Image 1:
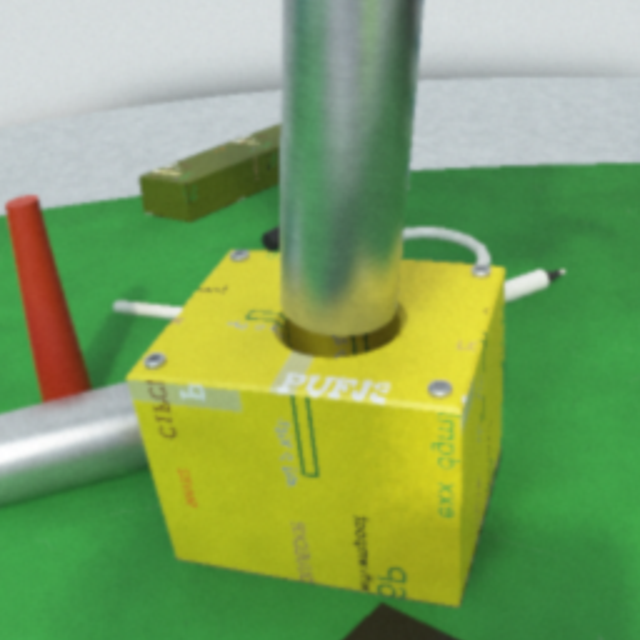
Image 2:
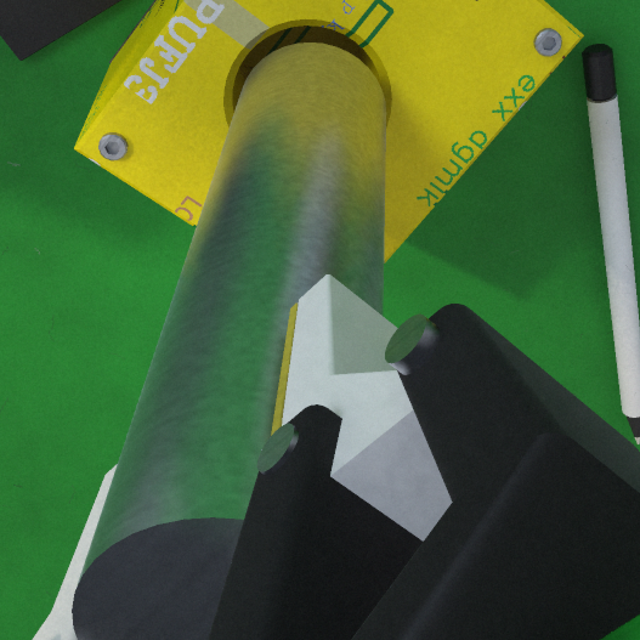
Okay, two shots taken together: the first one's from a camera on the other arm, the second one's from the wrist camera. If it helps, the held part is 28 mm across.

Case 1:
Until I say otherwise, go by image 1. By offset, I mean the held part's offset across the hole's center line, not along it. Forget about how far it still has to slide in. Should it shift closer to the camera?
Yes
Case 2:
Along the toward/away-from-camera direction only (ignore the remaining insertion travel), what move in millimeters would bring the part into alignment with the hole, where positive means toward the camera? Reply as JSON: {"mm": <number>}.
{"mm": 0.6}
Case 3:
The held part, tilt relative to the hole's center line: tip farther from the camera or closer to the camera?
Farther
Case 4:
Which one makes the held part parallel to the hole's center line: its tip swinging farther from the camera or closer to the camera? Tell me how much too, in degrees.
5 deg closer
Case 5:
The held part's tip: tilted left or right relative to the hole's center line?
Left
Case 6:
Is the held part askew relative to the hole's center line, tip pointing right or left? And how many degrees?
7 deg left
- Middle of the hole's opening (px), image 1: (340, 321)
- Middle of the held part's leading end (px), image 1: (338, 301)
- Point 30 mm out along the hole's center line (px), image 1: (328, 208)
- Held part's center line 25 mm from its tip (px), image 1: (343, 209)
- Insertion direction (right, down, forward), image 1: [0.10, 0.76, 0.65]
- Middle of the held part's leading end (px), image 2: (313, 112)
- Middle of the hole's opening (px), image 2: (308, 102)
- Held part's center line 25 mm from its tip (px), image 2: (303, 171)
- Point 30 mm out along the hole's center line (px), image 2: (317, 157)
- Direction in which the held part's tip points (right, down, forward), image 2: [-0.01, -0.50, 0.86]
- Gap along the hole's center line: 5.2 mm
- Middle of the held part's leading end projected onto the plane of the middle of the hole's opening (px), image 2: (311, 104)
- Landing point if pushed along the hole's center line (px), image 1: (340, 319)
